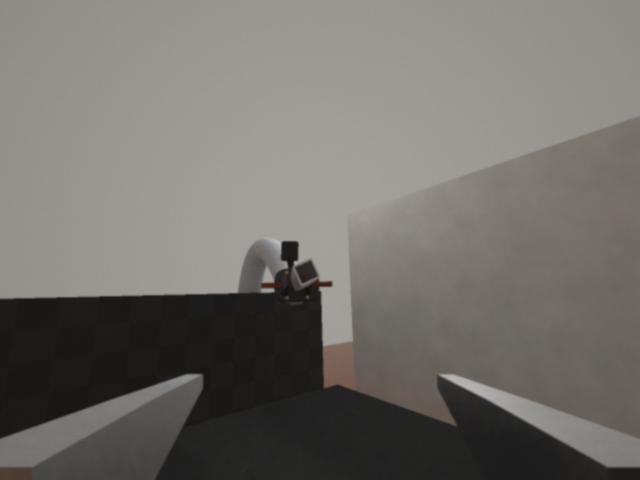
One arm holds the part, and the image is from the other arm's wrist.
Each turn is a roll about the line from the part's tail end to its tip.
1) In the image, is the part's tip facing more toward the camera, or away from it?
toward
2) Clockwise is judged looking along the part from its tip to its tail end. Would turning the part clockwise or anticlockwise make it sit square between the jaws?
clockwise
